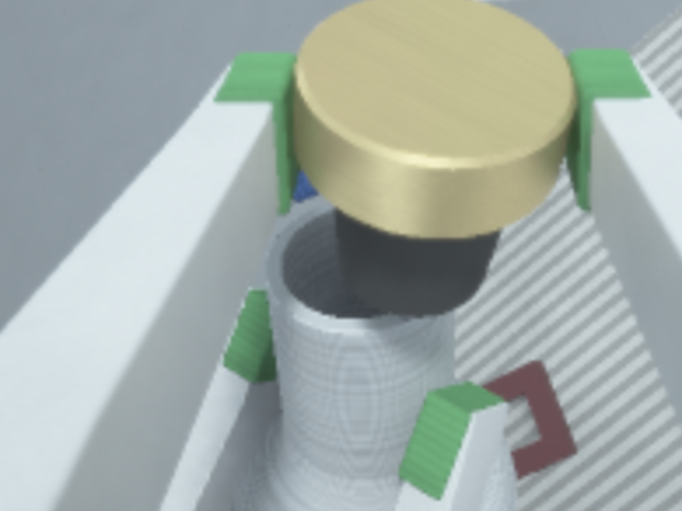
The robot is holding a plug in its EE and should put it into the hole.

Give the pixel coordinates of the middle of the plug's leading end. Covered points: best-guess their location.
(413,256)
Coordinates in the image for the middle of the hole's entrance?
(361,257)
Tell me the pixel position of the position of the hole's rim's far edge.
(360,205)
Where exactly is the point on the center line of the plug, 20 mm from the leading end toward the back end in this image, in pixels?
(424,176)
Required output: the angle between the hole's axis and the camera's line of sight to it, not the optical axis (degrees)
46
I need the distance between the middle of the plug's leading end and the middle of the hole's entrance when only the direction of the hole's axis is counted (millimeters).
14
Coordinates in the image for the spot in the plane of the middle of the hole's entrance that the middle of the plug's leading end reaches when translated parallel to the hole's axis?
(414,310)
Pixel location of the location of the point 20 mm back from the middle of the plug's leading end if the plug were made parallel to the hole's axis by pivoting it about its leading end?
(411,170)
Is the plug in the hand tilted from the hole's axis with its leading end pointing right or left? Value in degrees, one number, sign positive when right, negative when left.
-6
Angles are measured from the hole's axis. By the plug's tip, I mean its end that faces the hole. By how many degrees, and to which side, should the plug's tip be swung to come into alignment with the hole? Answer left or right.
6 degrees, right
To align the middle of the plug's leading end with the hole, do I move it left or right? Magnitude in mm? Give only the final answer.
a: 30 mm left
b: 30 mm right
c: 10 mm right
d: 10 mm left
d
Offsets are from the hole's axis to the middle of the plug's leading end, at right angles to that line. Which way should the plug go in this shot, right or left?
It should go left.
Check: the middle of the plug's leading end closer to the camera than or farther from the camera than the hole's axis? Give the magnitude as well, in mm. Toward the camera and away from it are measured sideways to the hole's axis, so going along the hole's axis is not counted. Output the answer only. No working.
15 mm closer
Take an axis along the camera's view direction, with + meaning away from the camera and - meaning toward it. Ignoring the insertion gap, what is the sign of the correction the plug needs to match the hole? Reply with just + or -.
+
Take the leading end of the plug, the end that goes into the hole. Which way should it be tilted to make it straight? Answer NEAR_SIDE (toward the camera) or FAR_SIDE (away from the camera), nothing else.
NEAR_SIDE
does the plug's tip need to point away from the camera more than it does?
no
